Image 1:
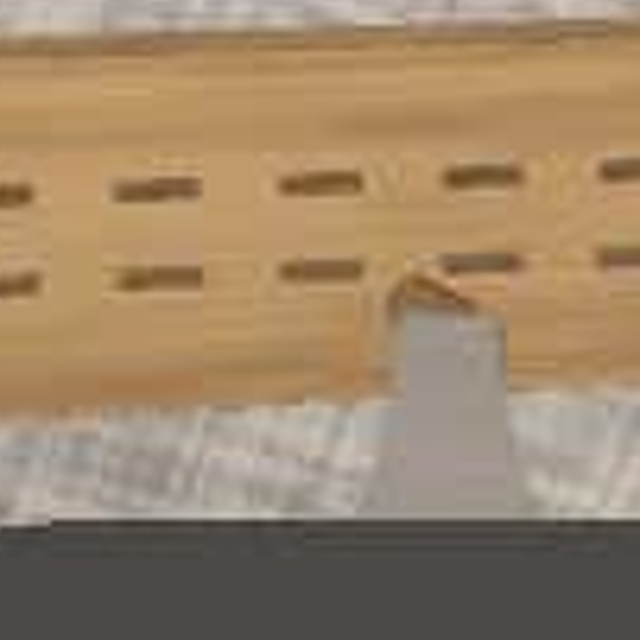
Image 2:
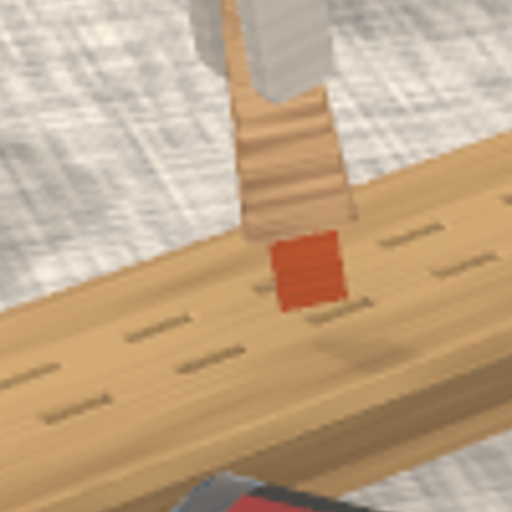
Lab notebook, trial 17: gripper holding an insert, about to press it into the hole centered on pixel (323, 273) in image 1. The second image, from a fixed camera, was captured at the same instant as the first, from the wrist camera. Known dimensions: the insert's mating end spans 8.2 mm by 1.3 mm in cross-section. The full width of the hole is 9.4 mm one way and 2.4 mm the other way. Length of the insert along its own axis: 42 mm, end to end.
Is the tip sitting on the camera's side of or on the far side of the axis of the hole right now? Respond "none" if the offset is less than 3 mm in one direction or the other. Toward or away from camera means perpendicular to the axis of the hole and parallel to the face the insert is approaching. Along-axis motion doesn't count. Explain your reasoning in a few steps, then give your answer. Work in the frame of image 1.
Image 1: tip at (442, 291), hole at (323, 273)
Image 2: tip at (313, 303), hole at (211, 356)
Let g be the gap along the axis, d the offset away from image 1's camera, and s the offset to the right in image 1
s ≈ 12.9 mm
In image 1 it looks 4.8 mm out along the axis: 0.35 g + 0.93 d - 0.09 s = 4.8
In image 2 it looks 5.6 mm out along the axis: 0.89 g - 0.3 d + 0.34 s = 5.6
Solving: g = 3.1 mm, d = 5.2 mm
Answer: Far side
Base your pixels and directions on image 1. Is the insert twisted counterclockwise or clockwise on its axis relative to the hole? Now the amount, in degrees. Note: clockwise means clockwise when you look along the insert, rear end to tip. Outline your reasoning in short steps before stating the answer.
Across its tip, its midline runs from (413, 277) to (471, 306)
Matched to the hole, that would run from (409, 292) to (475, 291)
So it's rolled about 28° clockwise
Answer: Clockwise, 28°
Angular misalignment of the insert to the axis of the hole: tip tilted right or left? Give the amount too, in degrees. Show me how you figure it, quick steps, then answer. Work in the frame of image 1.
Tip at (442, 291)
10 mm back along its center line: (445, 318)
If it were straight, that would be at (454, 323)
The difference has a component of 7.1 px left
At about 8.91 px/mm, that's 7.1 / 8.91 = 0.8 mm
Its rear end leans asin(0.8 / 10) = 5° that way, so its tip points right
Answer: Right, 5°
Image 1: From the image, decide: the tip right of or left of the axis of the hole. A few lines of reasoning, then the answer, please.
Tip at (442, 291), hole at (323, 273)
Gap along the axis ≈ 3.1 mm
Pushed straight in, it lands at (438, 282)
Its miss has a component of 108.1 px right
Scale that way ≈ 8.39 px/mm
Offset = 108.1 / 8.39 = 12.9 mm
Answer: Right
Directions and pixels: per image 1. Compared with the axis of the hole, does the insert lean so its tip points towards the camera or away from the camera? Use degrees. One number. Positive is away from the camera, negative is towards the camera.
5
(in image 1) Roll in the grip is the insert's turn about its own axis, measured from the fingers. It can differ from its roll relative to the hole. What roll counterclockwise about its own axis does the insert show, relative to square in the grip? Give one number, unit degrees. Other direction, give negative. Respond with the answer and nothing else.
-28
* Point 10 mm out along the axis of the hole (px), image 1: (329, 303)
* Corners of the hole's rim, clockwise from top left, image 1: (283, 265), (362, 261), (363, 280), (284, 284)
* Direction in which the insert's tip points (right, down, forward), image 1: [-0.02, -0.22, 0.98]
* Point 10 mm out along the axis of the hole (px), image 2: (206, 279)
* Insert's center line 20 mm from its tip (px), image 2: (287, 150)
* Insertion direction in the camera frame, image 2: [0.03, 0.83, 0.56]
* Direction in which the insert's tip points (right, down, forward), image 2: [0.14, 0.81, 0.56]
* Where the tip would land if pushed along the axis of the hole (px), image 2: (315, 327)
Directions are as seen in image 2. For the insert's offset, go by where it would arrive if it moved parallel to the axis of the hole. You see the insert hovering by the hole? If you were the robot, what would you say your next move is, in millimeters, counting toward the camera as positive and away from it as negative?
+6.3 mm
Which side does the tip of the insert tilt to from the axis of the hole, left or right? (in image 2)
Right
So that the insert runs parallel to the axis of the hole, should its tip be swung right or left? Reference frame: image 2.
Left
